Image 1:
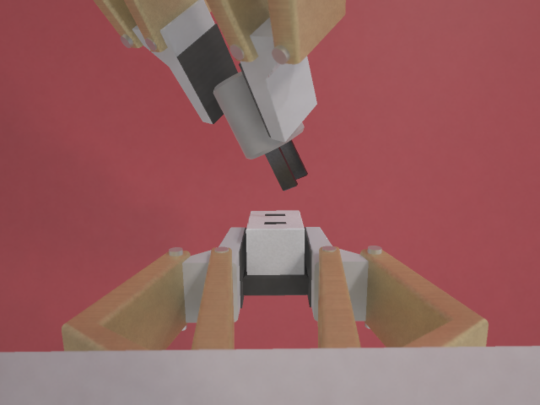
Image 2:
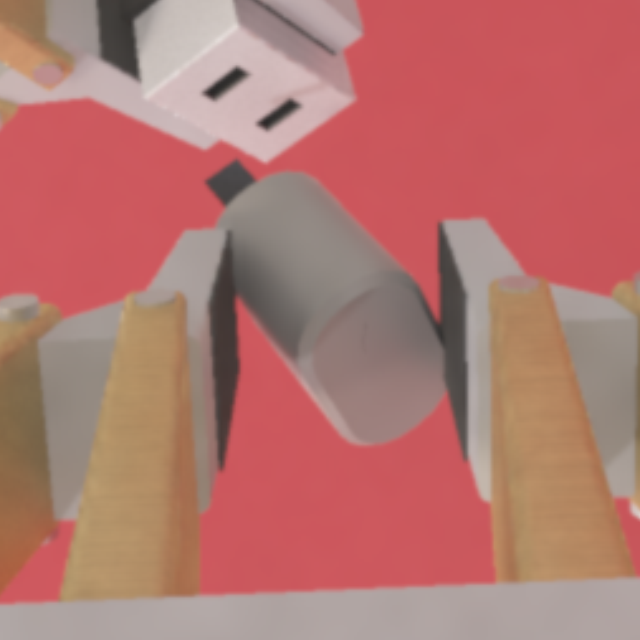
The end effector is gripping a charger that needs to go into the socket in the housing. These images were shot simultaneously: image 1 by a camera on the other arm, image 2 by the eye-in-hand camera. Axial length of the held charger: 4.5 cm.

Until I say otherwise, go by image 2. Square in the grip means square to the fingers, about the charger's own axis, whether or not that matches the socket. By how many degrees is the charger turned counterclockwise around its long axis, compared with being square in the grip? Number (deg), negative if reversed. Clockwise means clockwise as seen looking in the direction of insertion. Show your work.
Across its tip, its midline runs from (220, 209) to (253, 186)
Square in the fingers, that would run from (219, 203) to (254, 191)
So it's rolled about 21° counterclockwise
So: +21
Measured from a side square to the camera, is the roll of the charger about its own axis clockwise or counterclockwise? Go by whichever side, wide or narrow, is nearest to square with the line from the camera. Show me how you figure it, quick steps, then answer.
Across its tip, its midline runs from (220, 209) to (253, 186)
Square to the camera, that would run from (222, 210) to (251, 184)
So it's rolled about 7° clockwise
So: clockwise
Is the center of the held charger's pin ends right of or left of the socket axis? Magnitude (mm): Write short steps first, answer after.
Tip at (237, 197), socket at (253, 99)
Gap along the axis ≈ 14.0 mm
Pushed straight in, it lands at (225, 130)
Its miss has a component of 33.1 px left
Scale that way ≈ 6.07 px/mm
Offset = 33.1 / 6.07 = 5.5 mm
So: left, 5.5 mm
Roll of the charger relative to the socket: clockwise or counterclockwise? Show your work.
Across its tip, its midline runs from (220, 209) to (253, 186)
Matched to the socket, that would run from (225, 213) to (248, 181)
So it's rolled about 24° clockwise
So: clockwise
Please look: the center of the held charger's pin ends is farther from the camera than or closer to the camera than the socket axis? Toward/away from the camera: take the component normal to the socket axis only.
farther
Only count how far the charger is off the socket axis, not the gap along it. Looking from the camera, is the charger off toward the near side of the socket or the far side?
Far side
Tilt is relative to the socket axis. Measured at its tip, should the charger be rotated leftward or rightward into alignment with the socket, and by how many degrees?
Rightward, 20°
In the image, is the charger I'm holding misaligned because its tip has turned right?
No
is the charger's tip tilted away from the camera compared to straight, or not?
yes
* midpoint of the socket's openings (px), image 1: (275, 218)
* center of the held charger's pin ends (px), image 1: (296, 182)
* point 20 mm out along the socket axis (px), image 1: (274, 168)
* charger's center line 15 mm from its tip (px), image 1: (279, 148)
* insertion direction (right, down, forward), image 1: [0.01, 0.98, 0.19]
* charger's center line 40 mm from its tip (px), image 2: (365, 345)
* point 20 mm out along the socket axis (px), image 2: (272, 197)
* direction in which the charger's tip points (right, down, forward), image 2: [-0.50, -0.46, 0.73]
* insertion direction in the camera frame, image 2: [-0.20, -0.76, 0.62]
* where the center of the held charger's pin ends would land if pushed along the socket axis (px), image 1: (296, 217)
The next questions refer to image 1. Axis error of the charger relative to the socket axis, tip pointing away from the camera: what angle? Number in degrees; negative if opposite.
+1
